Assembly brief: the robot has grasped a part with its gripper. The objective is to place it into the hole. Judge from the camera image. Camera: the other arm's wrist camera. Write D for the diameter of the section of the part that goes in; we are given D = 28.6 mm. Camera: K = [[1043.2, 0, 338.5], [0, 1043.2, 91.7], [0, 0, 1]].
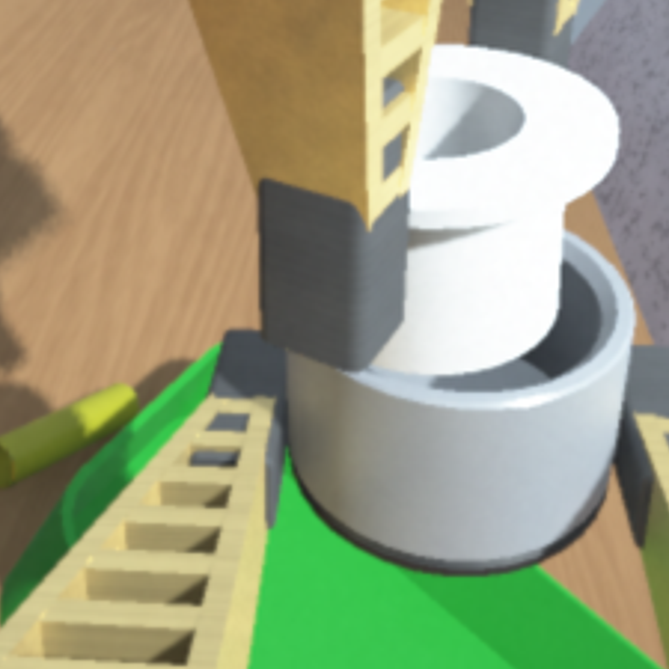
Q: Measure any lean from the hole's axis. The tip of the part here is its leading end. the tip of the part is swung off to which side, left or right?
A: right
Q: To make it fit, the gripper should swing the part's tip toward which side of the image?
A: Left
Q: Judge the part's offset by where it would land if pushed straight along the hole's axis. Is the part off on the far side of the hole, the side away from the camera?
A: No
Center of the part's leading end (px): (430, 292)
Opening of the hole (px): (458, 287)
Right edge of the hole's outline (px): (602, 299)
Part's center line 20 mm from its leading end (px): (430, 137)
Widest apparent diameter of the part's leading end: 249 px
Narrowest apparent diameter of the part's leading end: 148 px
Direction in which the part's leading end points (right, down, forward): [0.04, 0.91, 0.42]
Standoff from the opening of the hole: 2.1 mm
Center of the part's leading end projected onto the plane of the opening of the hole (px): (429, 307)
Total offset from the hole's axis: 5.5 mm
